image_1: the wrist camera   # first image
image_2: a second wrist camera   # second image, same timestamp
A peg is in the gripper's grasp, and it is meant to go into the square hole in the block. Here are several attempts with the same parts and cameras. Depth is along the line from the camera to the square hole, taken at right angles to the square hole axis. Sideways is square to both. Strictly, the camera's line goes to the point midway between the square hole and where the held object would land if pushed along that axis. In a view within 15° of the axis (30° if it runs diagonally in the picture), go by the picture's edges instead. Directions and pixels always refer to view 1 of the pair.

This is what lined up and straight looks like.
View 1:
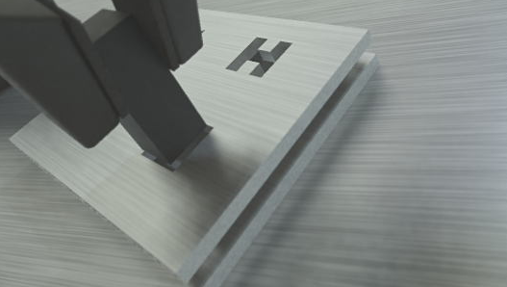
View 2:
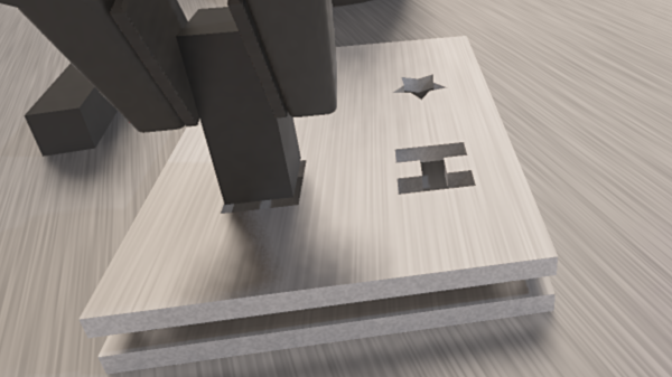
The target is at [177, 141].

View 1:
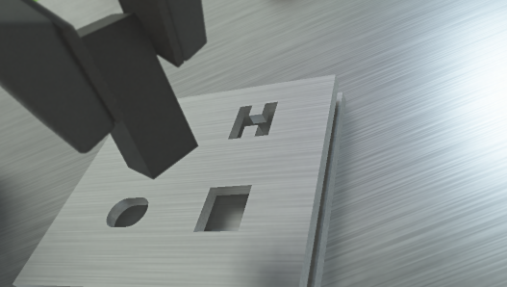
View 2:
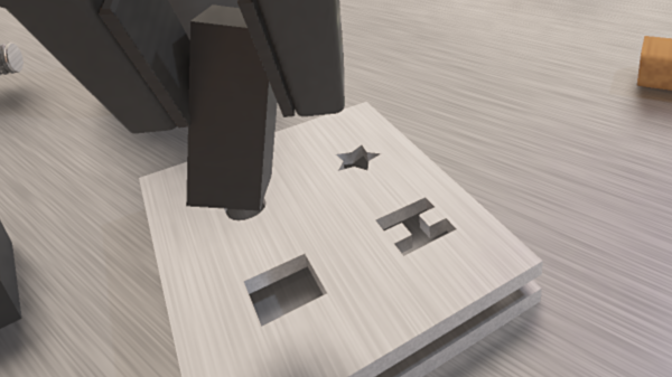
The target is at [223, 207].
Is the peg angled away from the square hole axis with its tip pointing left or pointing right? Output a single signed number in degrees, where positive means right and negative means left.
-11
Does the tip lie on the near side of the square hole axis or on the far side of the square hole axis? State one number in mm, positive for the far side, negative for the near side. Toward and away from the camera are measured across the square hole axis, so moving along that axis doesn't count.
-3.1
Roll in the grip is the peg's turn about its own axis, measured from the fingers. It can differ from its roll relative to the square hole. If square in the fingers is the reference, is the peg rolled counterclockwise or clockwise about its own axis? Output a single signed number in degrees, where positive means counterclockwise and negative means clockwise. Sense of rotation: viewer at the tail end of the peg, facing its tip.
+1

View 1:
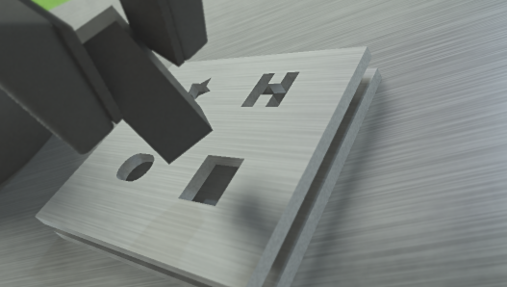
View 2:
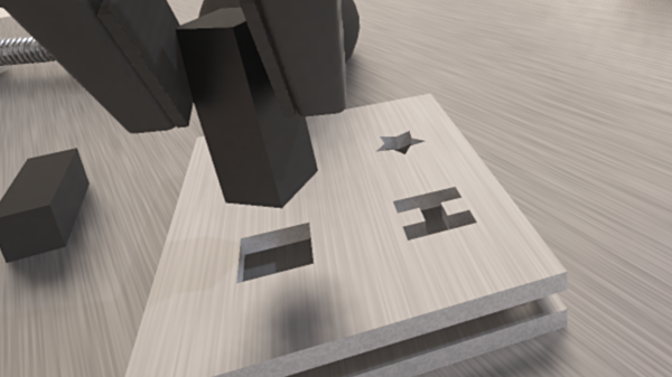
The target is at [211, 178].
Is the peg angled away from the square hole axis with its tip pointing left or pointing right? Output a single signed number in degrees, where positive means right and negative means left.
+3
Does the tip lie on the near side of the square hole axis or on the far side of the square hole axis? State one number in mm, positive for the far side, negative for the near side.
+0.3
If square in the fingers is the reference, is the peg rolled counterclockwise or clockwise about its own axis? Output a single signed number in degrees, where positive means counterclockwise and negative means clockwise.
-25

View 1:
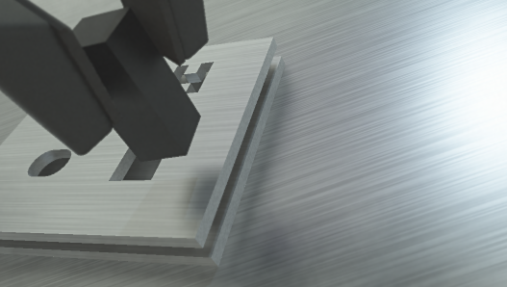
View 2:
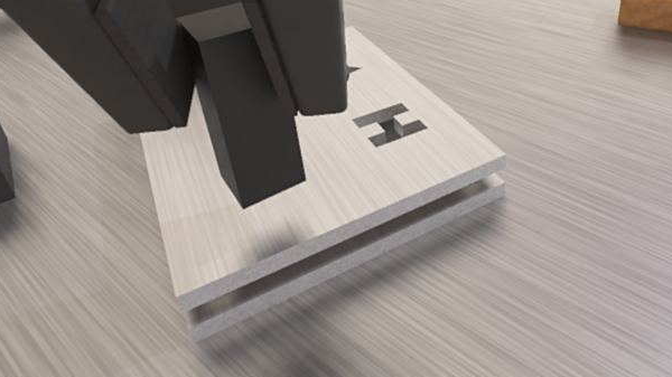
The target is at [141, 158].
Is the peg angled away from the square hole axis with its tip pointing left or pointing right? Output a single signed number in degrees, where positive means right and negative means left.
0
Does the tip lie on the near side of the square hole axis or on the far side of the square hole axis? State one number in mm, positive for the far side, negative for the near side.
-12.4
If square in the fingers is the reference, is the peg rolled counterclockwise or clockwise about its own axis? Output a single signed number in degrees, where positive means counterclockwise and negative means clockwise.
+31

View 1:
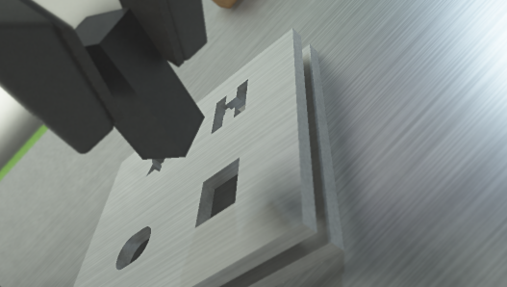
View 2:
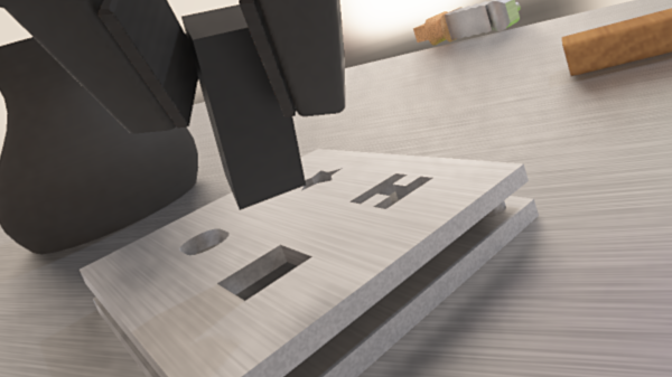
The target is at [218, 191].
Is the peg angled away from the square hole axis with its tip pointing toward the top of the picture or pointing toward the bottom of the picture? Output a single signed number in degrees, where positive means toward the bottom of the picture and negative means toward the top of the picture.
+14
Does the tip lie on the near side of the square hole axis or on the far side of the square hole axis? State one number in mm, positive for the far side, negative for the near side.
+2.6
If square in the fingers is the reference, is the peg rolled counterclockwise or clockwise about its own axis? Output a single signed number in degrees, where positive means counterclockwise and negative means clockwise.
+25
